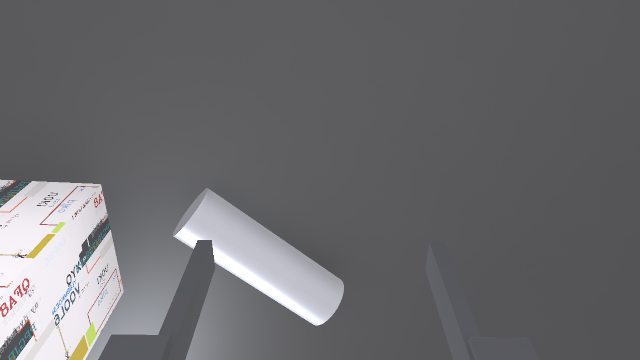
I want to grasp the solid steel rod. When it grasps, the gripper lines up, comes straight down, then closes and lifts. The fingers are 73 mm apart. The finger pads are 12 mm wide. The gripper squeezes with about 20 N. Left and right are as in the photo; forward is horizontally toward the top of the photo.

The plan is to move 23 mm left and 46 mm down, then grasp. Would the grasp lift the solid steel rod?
No.

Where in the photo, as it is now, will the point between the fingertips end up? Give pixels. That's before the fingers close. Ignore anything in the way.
(267, 187)
